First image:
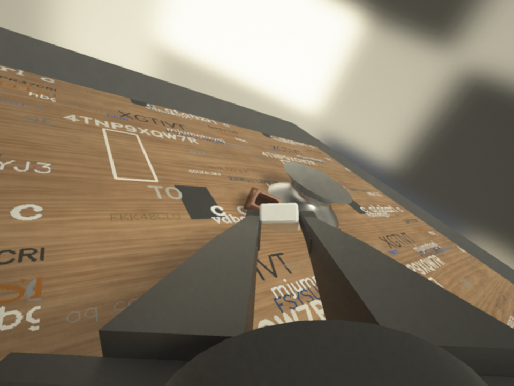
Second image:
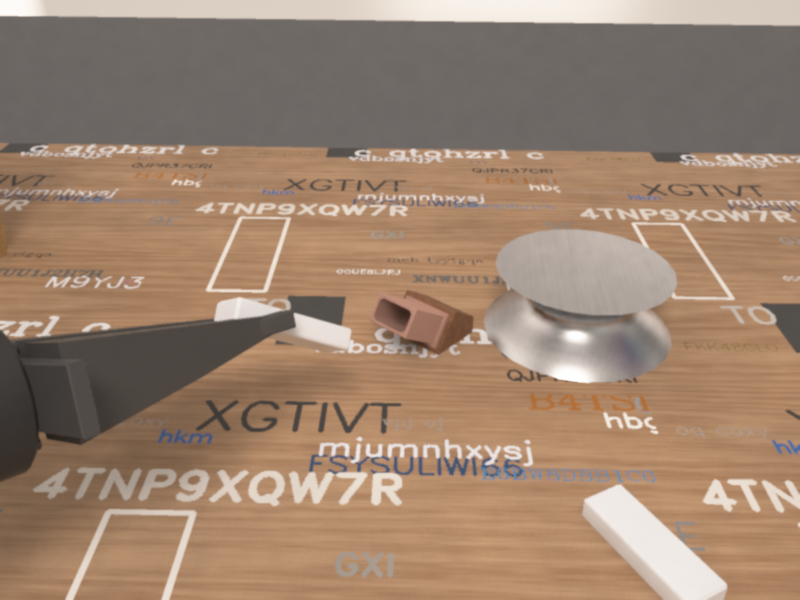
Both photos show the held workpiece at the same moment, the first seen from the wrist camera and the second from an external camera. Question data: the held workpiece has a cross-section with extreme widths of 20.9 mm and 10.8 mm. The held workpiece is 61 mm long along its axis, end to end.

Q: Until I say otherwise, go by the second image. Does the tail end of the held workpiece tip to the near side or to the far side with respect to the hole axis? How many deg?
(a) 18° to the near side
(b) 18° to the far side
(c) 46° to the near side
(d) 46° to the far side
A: b
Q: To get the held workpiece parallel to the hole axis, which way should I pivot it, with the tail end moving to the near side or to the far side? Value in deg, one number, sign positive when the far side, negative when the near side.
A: -18
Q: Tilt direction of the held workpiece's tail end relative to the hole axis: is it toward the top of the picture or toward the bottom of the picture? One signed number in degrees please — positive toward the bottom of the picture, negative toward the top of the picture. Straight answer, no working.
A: -4
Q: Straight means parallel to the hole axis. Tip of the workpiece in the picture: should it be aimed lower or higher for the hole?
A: higher
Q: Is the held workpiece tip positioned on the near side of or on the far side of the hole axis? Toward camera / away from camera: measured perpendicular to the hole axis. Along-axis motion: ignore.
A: near side
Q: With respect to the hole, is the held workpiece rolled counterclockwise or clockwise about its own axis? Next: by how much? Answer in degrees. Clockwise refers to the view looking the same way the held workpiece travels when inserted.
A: 23° counterclockwise
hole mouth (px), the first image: (266, 202)
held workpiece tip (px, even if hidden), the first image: (285, 224)
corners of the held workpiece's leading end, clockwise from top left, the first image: (273, 219), (297, 218), (297, 229), (273, 229)
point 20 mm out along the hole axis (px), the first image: (270, 201)
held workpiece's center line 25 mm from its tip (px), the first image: (283, 220)
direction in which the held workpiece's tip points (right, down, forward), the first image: [0.18, 0.22, 0.96]
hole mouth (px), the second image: (392, 315)
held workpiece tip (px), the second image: (339, 341)
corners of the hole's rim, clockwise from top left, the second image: (381, 296), (412, 311), (403, 334), (372, 318)
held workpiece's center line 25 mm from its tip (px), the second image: (295, 329)
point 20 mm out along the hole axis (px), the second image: (370, 310)
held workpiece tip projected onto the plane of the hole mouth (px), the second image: (400, 350)
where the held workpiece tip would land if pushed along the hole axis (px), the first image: (273, 222)
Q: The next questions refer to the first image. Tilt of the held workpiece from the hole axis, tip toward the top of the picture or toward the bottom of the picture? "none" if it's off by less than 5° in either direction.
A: down
